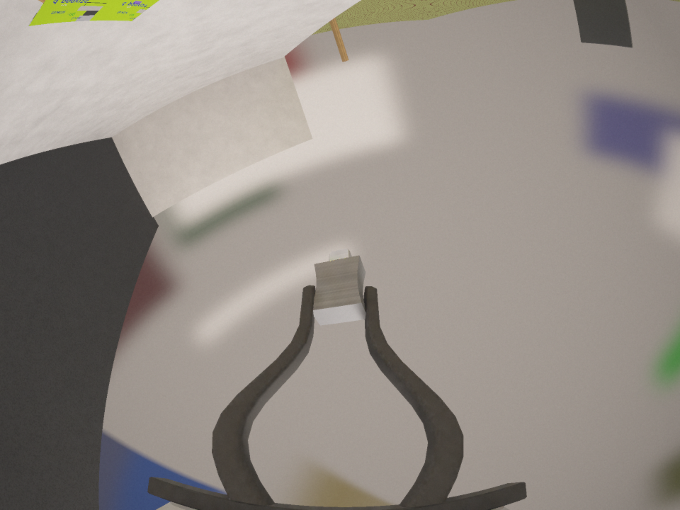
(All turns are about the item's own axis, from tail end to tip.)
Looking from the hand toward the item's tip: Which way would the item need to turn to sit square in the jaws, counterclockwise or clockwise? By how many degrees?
clockwise, 17°
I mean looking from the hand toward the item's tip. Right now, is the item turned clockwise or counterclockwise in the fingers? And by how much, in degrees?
counterclockwise, 17°
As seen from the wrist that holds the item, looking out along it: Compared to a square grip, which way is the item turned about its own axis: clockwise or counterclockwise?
counterclockwise
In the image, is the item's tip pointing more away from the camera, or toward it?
away
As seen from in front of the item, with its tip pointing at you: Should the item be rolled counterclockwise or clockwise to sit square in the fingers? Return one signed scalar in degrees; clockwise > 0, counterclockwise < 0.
-17
